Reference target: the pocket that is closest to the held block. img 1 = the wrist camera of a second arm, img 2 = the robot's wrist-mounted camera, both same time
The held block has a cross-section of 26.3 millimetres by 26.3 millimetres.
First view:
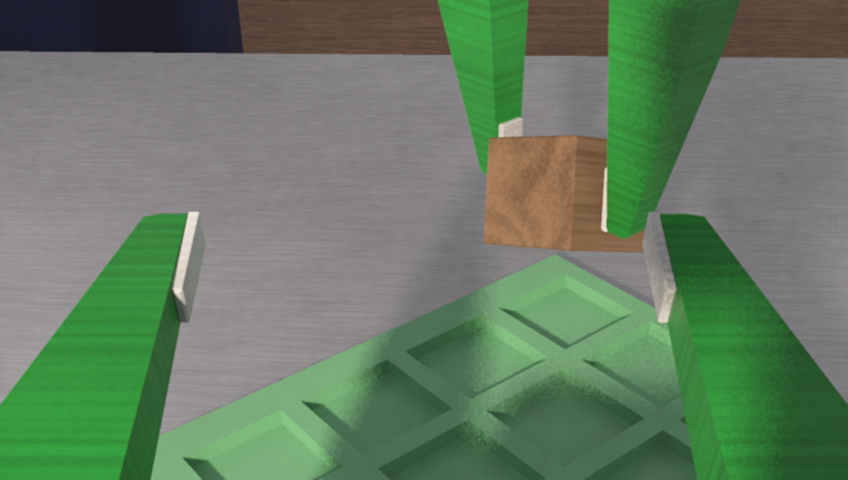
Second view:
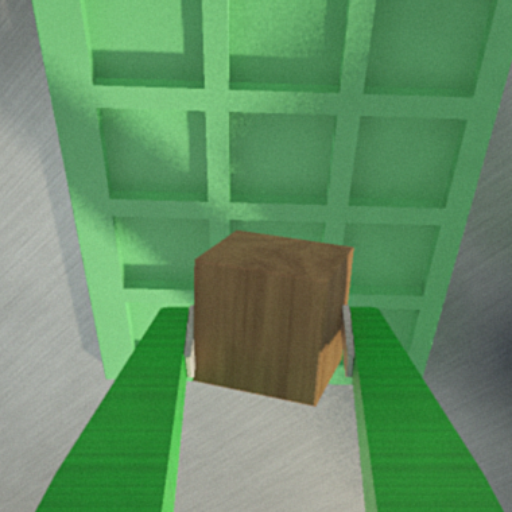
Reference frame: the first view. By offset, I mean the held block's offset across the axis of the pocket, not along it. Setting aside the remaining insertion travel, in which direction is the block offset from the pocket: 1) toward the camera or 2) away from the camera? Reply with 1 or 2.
1
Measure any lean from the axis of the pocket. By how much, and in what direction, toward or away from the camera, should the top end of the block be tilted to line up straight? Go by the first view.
28.3° toward the camera
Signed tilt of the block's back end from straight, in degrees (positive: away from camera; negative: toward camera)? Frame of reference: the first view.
+28.3°
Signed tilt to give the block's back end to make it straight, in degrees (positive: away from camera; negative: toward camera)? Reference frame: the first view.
-28.3°
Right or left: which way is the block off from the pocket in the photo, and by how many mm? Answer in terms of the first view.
Left, 1.2 mm
